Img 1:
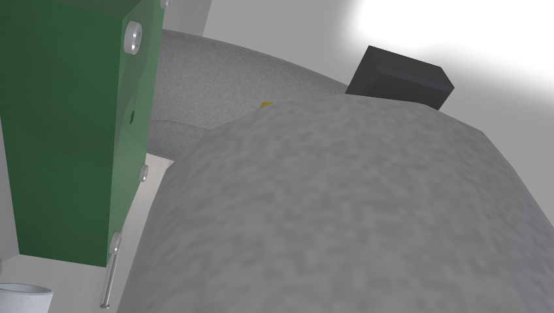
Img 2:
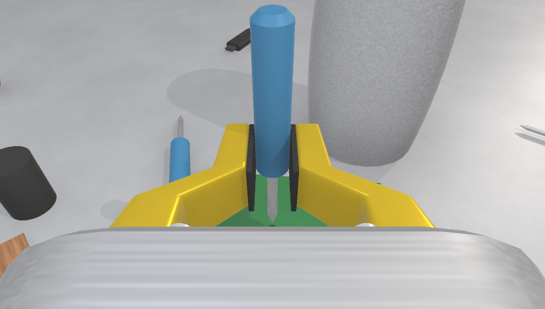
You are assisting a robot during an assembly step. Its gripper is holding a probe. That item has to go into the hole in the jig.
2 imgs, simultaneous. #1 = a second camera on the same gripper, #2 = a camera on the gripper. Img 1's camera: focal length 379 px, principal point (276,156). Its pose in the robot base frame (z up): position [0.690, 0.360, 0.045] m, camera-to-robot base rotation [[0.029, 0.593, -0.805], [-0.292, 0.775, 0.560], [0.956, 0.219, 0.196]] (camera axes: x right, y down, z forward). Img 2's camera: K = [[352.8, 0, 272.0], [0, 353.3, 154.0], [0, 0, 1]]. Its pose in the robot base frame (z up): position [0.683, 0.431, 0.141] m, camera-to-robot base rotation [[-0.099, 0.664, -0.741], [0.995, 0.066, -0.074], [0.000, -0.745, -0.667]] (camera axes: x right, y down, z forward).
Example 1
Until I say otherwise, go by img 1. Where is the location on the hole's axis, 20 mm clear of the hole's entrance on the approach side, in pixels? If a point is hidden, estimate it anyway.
(204,133)
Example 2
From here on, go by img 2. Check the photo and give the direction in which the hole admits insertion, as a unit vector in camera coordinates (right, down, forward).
[0.00, 0.75, 0.67]
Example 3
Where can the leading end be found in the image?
(272,222)
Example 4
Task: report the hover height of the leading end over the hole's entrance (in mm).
4.3 mm
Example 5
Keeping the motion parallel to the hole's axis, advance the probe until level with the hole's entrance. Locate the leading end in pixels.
(272,228)
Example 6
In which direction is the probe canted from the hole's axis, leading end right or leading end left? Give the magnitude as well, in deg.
0°
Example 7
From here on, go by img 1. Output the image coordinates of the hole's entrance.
(132,117)
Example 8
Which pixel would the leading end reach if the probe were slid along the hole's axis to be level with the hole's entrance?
(132,117)
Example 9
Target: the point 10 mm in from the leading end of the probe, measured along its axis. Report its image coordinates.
(183,129)
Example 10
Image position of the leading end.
(147,121)
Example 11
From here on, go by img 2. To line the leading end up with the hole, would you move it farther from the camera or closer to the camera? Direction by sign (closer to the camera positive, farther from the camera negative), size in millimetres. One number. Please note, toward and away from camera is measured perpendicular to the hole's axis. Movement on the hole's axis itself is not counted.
0.0
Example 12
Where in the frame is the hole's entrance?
(272,228)
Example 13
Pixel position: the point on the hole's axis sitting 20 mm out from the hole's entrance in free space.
(272,195)
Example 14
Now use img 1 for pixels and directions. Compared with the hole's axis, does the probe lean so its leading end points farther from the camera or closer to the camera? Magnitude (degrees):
0°
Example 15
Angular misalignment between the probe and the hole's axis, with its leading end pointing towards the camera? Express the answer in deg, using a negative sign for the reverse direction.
0
